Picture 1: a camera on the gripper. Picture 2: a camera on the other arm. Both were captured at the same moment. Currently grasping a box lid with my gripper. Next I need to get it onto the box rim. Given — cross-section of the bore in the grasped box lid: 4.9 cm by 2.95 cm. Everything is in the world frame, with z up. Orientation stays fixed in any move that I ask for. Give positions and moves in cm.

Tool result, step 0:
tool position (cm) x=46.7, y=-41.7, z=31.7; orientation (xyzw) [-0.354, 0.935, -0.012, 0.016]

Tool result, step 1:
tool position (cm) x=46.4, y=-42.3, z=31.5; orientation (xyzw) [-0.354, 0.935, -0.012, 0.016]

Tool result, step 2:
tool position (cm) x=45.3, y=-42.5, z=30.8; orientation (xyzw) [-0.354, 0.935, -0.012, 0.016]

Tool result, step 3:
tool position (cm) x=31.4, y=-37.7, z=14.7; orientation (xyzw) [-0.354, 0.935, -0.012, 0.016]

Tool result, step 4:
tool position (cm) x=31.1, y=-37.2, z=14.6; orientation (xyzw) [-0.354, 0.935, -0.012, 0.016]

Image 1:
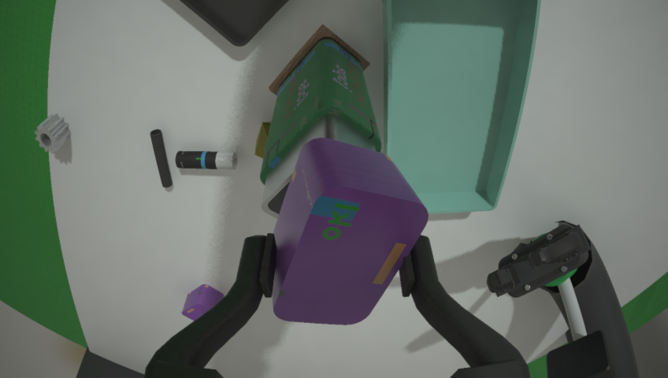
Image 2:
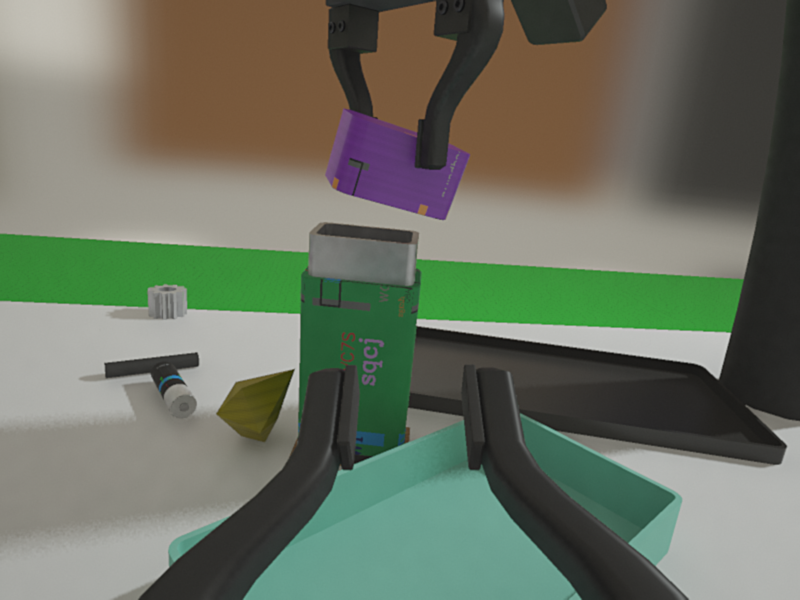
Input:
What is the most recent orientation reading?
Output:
[-0.354, 0.935, -0.012, 0.016]

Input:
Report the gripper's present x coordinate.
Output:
31.1
